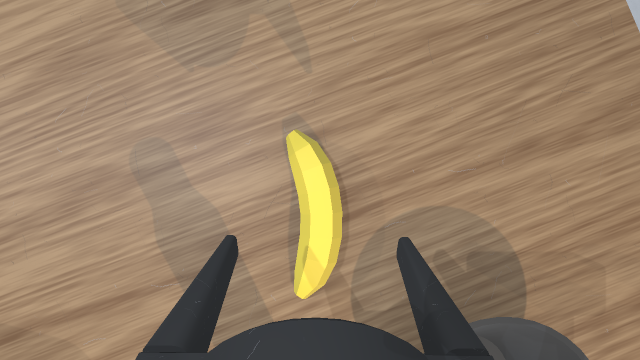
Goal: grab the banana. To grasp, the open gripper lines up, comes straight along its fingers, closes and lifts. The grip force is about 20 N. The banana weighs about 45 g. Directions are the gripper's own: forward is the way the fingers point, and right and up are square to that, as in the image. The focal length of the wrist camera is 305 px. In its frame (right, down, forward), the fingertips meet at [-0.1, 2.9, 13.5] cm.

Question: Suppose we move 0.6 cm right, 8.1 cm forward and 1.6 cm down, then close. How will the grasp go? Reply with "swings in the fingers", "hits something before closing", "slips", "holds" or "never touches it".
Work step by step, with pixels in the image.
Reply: Open fingertips: [277, 187] and [377, 188]
Their height above the table: 0.7 cm
Way in: clear.
The fingers overlap it by 2.4 cm from their tips.
Width at the pads: 2.9 cm
Once gripped, the pads press on it about 5° from head-on.
Weight: about 45 g
Center of mass: [315, 213]
The pads can hold that.
Answer: holds

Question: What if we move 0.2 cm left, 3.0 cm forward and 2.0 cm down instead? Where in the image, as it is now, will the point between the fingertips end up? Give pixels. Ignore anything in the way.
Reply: [314, 238]

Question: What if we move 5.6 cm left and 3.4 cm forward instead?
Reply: [215, 203]

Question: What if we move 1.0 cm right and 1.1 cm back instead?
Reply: [340, 263]

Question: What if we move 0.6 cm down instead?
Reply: [317, 255]

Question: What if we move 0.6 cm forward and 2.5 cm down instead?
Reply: [317, 278]

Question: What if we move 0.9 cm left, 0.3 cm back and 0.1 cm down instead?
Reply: [296, 251]

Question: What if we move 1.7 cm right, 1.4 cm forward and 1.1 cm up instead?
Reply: [354, 208]
